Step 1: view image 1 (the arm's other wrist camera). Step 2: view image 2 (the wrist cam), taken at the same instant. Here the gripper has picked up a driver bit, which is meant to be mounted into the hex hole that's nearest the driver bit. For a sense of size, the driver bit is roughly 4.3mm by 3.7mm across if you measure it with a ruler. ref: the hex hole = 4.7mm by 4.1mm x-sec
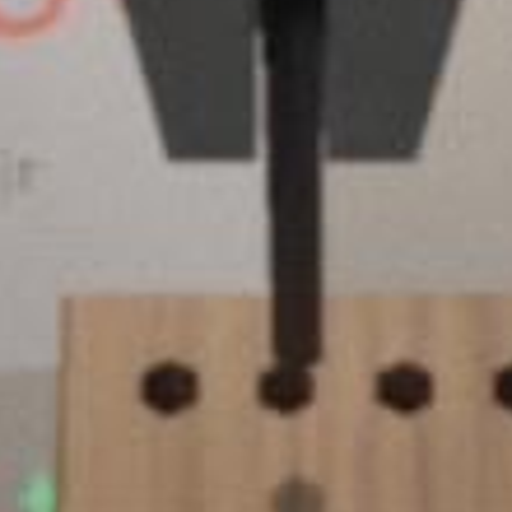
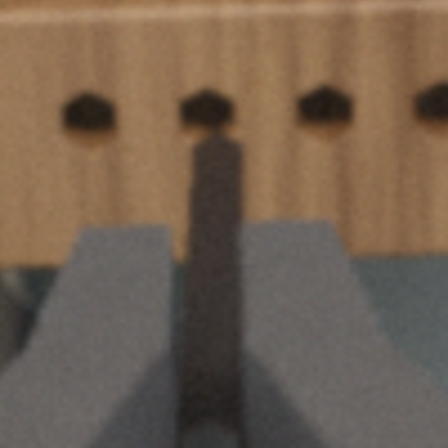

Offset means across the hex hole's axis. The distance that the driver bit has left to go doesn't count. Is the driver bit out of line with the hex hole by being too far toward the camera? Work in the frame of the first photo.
Yes

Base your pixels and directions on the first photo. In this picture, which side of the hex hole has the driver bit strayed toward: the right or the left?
It has strayed toward the right.

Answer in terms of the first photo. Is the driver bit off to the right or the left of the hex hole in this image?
The right
